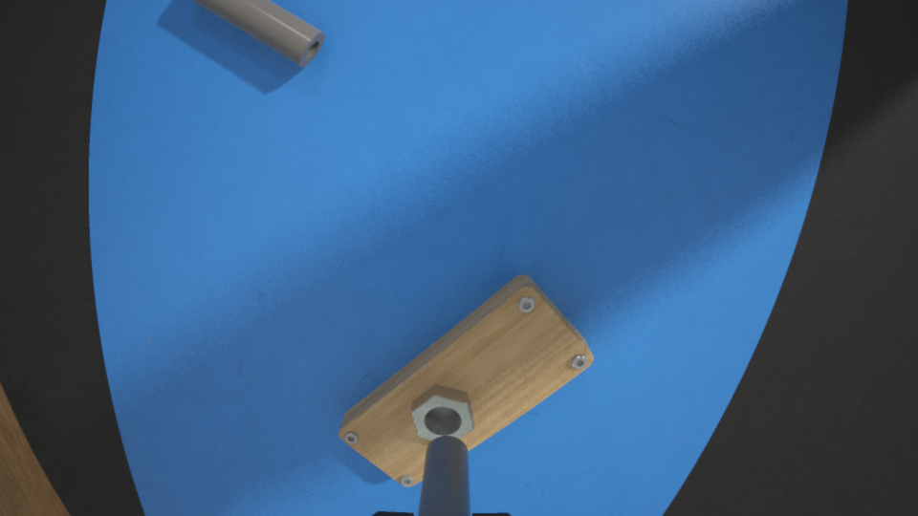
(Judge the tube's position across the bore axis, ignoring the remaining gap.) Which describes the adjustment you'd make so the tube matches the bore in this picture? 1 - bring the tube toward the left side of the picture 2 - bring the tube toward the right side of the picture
1
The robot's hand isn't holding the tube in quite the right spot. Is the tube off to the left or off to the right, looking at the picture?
It's off to the right.
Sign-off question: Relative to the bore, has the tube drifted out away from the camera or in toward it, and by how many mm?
In toward the camera, 5.9 mm
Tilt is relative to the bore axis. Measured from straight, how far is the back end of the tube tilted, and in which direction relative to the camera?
11.9°, toward the camera
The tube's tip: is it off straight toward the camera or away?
Away, by 11.9°.
